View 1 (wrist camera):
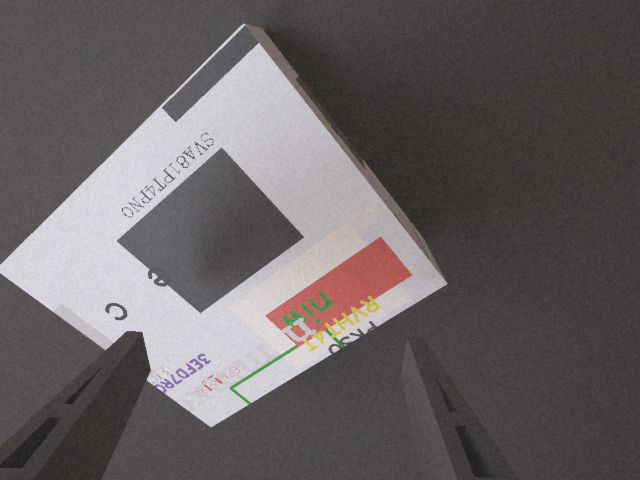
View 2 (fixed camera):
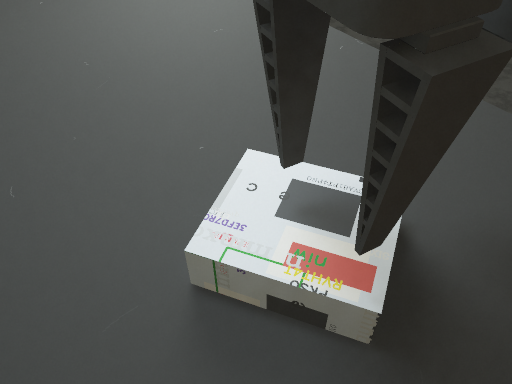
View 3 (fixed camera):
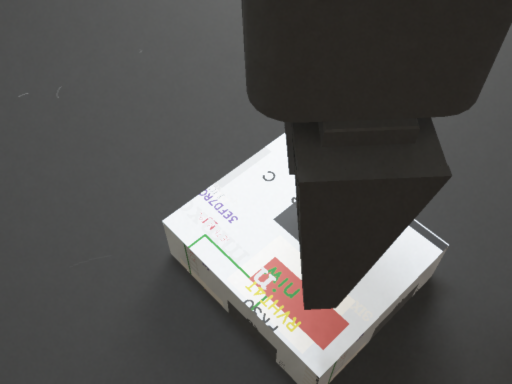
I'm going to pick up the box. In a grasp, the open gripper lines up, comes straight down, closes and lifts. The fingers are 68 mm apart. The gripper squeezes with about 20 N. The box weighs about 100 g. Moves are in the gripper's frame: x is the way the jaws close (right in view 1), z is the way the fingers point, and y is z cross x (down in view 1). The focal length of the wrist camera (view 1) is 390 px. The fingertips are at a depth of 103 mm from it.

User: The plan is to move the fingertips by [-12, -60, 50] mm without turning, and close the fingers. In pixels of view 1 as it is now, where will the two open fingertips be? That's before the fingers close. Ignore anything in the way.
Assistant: [140, 86] and [359, 92]

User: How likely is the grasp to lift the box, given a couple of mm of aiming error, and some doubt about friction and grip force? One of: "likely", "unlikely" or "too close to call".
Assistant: unlikely

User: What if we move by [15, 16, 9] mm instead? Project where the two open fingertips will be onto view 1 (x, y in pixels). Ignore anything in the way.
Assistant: [217, 372] and [440, 377]
